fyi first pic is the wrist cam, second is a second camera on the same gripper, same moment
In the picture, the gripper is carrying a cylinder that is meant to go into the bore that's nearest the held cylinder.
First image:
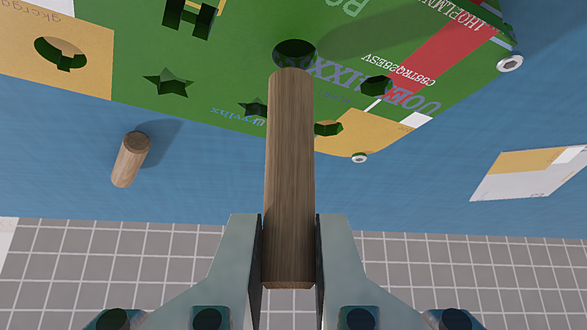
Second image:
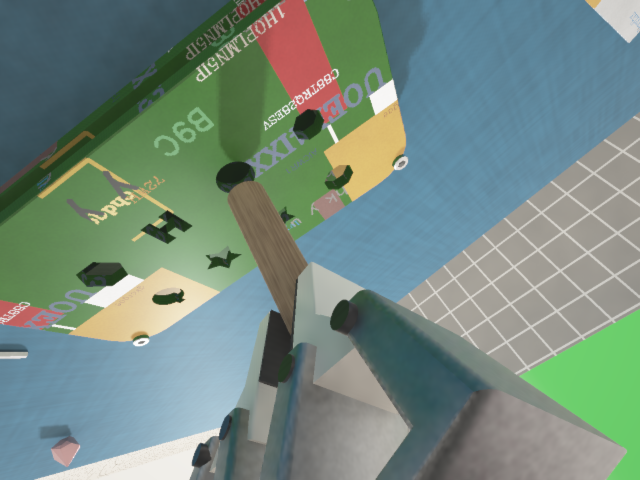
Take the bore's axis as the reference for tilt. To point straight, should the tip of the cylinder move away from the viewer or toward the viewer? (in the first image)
away

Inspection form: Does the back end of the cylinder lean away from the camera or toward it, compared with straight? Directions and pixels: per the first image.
The back end leans 3.4° away from the camera.

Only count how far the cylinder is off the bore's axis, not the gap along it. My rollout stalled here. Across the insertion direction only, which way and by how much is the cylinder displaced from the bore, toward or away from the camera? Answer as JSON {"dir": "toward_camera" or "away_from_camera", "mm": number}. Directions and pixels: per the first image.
{"dir": "away_from_camera", "mm": 2}

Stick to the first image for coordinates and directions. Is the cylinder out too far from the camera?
Yes

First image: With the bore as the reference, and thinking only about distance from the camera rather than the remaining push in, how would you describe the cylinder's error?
Further from the camera than the target

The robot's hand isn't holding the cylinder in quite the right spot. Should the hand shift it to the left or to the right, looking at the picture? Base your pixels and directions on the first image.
It should shift it to the right.

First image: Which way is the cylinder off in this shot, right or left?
It's off to the left.
